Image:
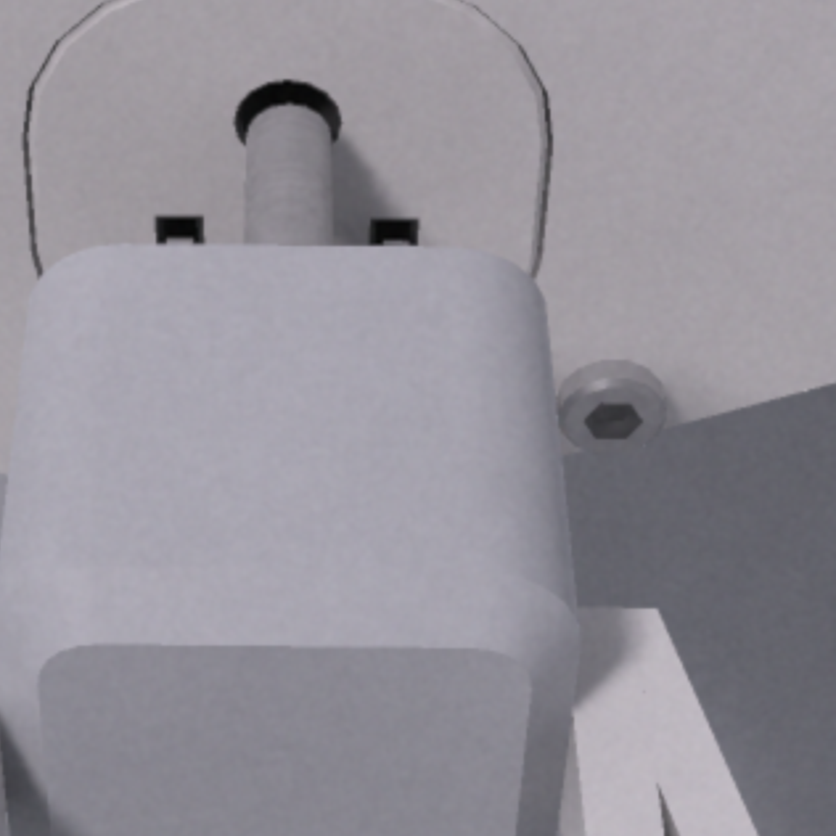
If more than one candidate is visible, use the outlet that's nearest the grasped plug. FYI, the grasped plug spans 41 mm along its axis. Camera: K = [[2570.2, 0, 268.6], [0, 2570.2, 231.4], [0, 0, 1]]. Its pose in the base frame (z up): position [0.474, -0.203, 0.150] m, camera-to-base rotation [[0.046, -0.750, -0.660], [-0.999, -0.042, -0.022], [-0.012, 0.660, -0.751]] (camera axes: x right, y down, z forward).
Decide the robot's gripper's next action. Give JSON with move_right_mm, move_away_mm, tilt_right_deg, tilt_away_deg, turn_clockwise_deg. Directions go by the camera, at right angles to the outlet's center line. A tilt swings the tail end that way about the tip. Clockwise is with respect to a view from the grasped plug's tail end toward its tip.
{"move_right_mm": -0.1, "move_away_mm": 0.2, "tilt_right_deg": 0, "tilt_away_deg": 0, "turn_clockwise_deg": 0}
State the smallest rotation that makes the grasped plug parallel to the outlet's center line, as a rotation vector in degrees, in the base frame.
[0, 0, 0]
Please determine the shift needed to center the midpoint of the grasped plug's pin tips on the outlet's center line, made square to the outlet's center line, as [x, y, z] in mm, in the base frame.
[-0.2, 0.1, 0.0]
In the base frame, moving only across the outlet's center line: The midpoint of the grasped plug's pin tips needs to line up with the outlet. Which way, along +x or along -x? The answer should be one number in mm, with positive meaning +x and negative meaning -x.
-0.2
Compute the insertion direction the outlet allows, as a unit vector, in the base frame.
[0.00, 0.00, -1.00]
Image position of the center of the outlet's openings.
(287, 200)
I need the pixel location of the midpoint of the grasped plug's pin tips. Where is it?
(288, 210)
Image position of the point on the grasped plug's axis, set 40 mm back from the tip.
(283, 772)
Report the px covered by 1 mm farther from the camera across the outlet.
12.9
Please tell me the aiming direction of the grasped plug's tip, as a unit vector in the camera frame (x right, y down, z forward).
[0.01, -0.66, 0.75]
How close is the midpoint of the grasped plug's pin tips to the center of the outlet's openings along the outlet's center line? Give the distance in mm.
1.1 mm
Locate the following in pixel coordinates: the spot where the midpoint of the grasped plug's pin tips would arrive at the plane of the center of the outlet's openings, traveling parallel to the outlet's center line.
(288, 197)
